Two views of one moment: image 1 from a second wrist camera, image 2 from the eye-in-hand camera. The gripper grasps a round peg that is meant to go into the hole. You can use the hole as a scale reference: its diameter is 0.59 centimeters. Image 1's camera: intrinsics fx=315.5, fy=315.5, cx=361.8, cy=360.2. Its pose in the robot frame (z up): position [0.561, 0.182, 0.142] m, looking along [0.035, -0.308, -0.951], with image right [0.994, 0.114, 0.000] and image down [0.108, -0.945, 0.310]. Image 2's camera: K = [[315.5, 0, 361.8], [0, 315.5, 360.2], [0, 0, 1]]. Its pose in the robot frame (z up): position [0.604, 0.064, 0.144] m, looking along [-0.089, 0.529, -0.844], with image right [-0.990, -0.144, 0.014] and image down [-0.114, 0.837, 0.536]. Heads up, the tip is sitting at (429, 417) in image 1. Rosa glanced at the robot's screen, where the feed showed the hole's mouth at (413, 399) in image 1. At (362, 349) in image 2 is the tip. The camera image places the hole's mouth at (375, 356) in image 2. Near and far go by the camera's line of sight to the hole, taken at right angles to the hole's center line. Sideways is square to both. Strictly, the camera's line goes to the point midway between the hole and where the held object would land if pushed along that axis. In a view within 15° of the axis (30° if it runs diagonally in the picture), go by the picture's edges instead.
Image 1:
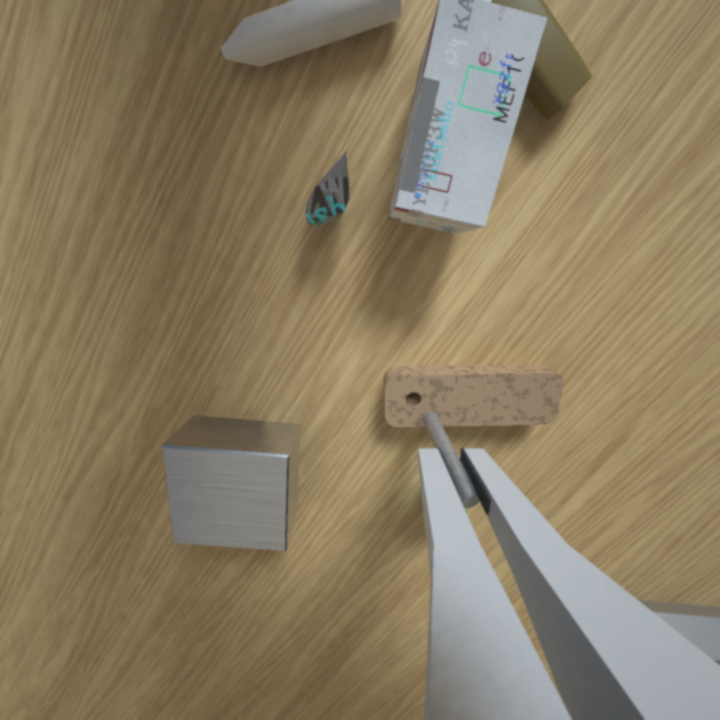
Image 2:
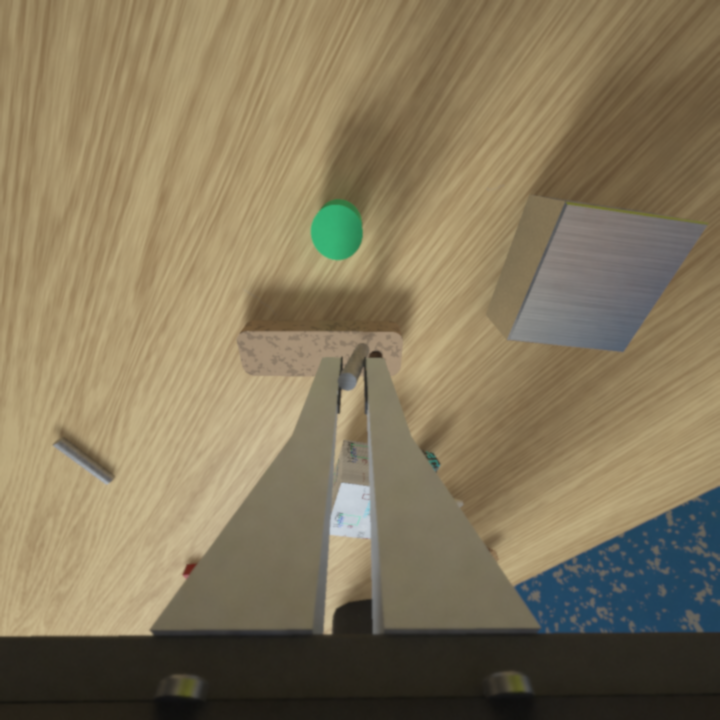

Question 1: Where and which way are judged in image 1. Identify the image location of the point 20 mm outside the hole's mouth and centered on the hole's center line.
(423, 426)
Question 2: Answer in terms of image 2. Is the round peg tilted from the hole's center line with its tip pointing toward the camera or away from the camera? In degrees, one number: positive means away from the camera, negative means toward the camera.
15
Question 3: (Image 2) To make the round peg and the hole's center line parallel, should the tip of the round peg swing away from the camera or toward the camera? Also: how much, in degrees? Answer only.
Toward, 15°
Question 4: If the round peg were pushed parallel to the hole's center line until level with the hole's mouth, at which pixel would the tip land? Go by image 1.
(427, 412)
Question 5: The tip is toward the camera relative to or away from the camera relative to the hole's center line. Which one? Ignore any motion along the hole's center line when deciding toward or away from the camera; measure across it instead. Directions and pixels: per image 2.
Toward
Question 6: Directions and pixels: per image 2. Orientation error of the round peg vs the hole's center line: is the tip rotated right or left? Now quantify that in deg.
Right, 7°
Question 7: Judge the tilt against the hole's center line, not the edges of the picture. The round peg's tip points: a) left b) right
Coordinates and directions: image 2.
b
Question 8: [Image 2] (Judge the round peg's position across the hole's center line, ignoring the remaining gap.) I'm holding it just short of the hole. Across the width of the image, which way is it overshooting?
To the left.
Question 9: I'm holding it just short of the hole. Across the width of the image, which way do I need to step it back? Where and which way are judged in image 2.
To the right.
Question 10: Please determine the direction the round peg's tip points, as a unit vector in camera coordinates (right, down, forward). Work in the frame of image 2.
[0.13, -0.30, 0.94]
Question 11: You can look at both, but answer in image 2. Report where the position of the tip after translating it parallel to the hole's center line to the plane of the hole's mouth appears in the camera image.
(362, 344)
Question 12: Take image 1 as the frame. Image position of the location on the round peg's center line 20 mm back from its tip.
(449, 459)
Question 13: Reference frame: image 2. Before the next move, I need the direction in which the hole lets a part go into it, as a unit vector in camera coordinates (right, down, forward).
[-0.01, -0.54, 0.84]
